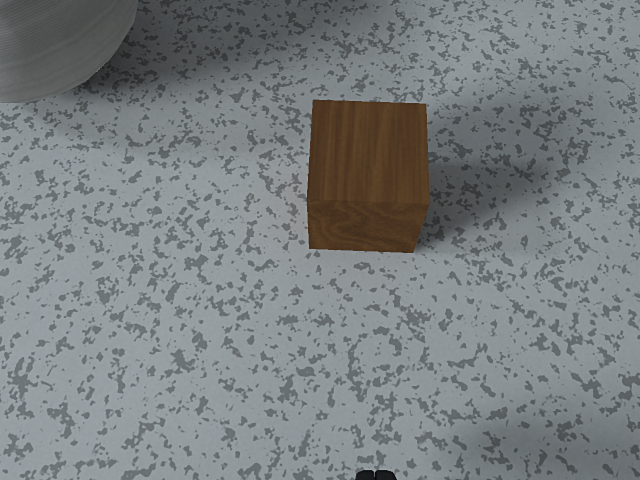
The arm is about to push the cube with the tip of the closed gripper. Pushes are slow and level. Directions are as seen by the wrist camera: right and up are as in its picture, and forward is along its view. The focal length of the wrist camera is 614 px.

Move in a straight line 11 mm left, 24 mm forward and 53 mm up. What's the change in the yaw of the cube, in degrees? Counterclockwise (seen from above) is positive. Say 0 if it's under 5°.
-18
